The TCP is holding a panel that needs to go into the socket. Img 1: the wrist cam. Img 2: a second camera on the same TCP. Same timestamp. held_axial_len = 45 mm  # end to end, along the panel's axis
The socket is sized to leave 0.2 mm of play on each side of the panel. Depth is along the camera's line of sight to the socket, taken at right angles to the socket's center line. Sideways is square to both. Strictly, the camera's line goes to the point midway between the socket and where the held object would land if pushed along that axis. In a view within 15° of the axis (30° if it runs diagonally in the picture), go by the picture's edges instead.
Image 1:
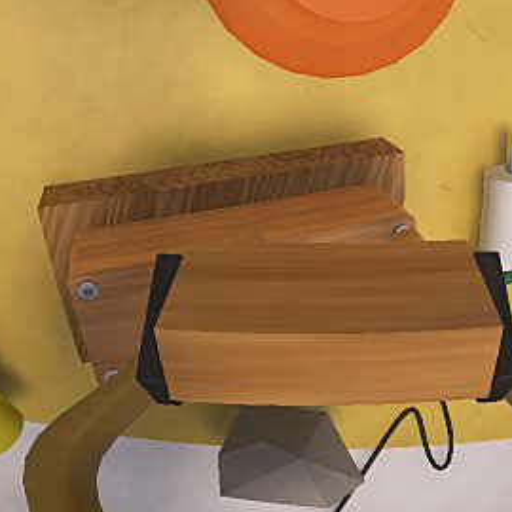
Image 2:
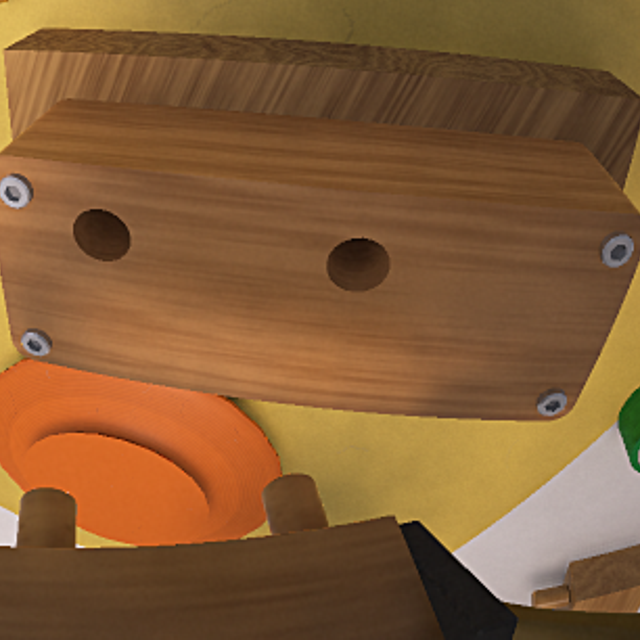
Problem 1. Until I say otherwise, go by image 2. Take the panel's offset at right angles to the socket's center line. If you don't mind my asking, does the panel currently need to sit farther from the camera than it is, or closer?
closer

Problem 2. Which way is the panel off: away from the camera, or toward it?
away

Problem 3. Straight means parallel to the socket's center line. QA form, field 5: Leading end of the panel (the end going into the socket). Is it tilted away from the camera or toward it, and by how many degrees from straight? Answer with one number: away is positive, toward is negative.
5°

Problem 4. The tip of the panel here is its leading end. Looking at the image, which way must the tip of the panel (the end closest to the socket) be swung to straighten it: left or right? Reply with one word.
right
